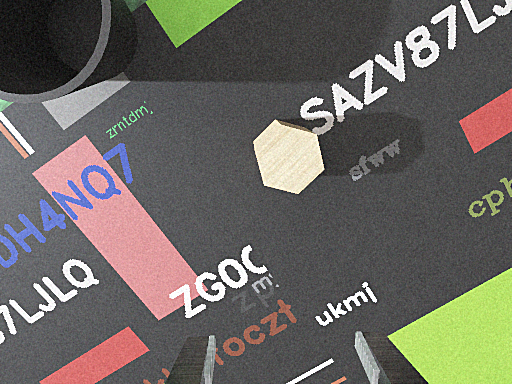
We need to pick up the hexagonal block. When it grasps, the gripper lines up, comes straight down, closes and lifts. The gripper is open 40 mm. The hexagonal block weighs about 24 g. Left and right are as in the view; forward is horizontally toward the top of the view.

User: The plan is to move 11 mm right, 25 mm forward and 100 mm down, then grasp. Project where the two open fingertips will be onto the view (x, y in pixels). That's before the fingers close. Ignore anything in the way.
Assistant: [249, 178] and [323, 176]

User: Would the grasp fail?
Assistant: Yes

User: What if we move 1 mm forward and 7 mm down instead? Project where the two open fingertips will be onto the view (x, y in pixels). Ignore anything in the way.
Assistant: [217, 323] and [348, 319]

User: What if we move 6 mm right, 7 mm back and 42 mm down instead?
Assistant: [238, 286] and [337, 283]

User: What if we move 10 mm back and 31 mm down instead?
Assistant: [223, 308] and [329, 305]
